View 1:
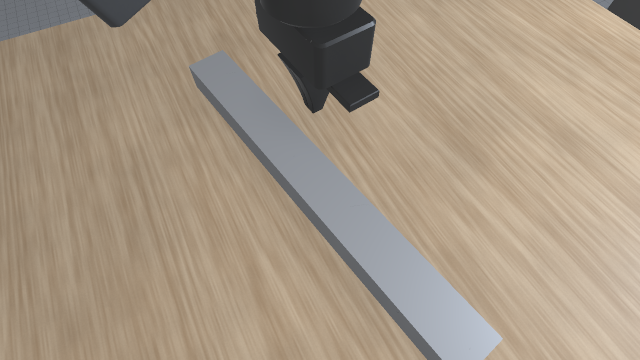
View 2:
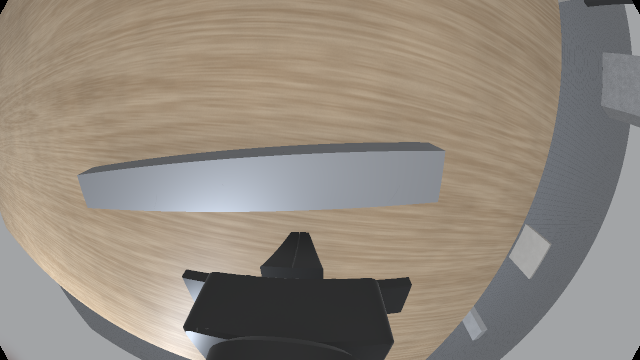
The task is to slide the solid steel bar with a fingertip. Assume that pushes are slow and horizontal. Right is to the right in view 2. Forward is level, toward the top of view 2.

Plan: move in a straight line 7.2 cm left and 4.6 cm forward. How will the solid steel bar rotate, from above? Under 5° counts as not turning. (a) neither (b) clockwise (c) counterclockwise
a

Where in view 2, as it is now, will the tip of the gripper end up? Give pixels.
(182, 168)

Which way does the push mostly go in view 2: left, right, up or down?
left

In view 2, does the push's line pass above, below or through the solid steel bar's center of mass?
Through it
